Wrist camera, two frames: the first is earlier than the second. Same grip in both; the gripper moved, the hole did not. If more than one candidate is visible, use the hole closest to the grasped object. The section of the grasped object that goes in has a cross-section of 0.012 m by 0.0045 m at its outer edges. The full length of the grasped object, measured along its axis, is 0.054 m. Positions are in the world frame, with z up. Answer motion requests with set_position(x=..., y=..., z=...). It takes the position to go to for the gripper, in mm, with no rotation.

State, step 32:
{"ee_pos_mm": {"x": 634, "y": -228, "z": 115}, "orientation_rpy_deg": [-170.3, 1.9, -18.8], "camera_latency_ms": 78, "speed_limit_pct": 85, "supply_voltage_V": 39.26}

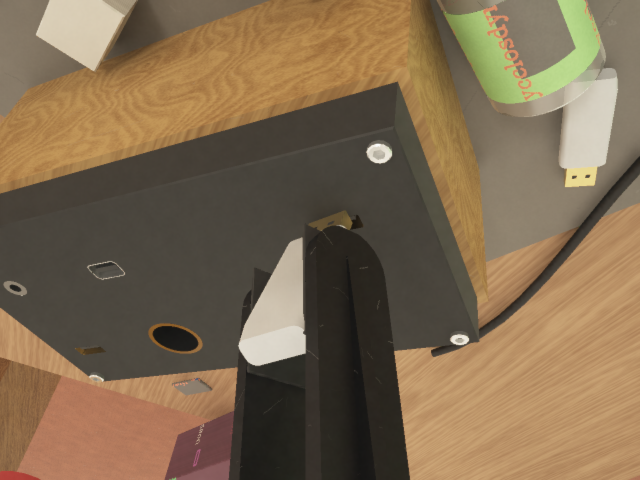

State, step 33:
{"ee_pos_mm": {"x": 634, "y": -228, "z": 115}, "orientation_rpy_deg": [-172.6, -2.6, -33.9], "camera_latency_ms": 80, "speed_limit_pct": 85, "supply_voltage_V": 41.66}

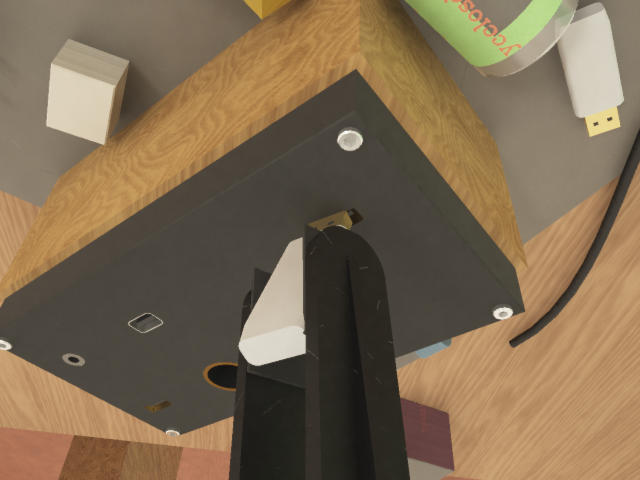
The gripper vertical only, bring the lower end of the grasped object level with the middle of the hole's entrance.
set_position(x=634, y=-228, z=114)
